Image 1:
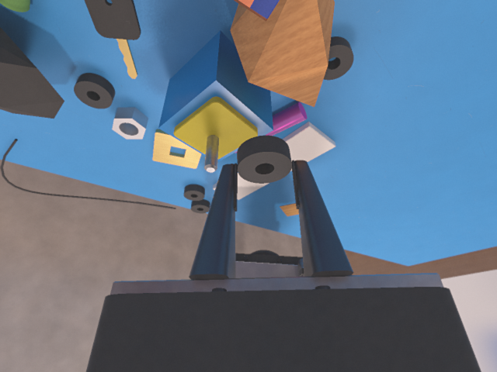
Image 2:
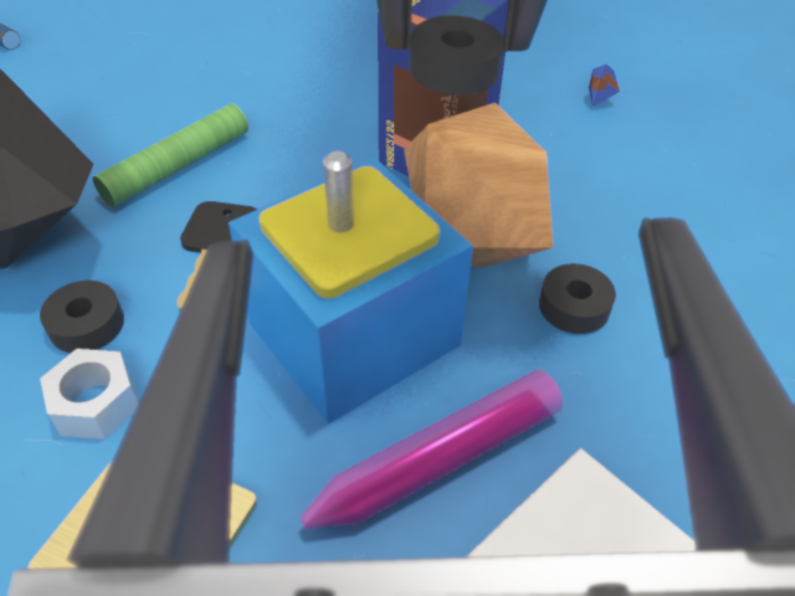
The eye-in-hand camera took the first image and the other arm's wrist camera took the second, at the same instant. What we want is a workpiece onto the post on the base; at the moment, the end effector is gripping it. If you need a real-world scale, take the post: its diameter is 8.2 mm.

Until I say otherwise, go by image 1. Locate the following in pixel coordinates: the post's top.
[210, 170]

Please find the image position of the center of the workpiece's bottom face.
[263, 152]

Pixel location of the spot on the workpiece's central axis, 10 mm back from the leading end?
[264, 168]

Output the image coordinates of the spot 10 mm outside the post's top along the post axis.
[209, 183]

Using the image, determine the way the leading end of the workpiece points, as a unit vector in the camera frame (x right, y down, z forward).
[-0.05, -0.85, 0.52]

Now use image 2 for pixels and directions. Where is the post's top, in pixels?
[337, 156]

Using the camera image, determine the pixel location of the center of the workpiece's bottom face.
[454, 70]

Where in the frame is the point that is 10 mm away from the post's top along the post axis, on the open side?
[335, 127]

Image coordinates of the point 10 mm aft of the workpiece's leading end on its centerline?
[458, 39]

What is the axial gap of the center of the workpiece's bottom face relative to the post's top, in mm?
11 mm

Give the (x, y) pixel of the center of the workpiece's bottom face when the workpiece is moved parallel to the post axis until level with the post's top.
[451, 101]

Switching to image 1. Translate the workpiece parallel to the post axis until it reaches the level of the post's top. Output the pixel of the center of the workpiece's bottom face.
[262, 136]

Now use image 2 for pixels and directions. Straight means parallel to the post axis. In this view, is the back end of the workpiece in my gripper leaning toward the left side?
No

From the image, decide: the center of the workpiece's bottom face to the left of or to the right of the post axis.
right

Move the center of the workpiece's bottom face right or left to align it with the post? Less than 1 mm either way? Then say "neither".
left

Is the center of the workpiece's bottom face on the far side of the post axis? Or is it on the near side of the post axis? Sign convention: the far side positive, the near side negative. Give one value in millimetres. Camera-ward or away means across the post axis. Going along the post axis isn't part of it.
28

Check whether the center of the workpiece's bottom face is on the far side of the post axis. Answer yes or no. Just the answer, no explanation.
yes

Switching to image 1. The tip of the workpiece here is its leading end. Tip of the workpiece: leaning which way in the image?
Left

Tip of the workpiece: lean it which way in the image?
Right

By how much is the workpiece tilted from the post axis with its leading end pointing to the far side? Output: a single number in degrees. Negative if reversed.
0
